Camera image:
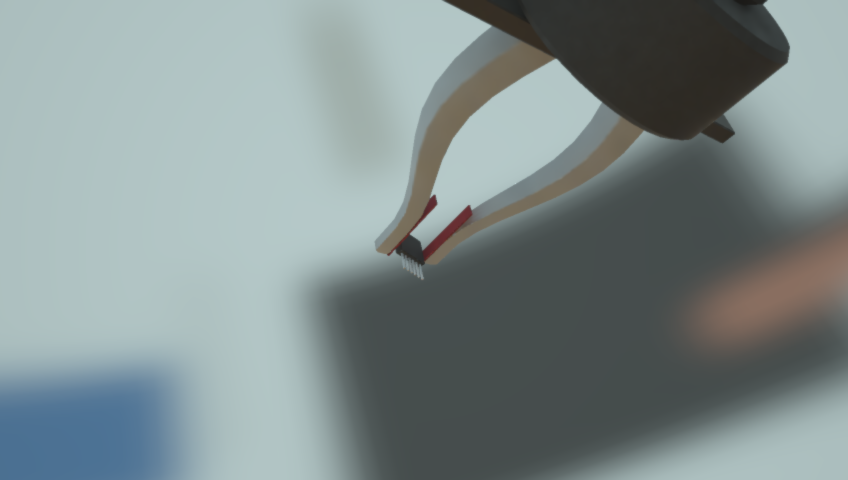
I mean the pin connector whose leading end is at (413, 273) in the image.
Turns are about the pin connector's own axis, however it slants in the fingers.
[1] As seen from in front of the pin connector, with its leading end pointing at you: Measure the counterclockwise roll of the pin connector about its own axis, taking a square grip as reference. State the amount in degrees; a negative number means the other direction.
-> -21
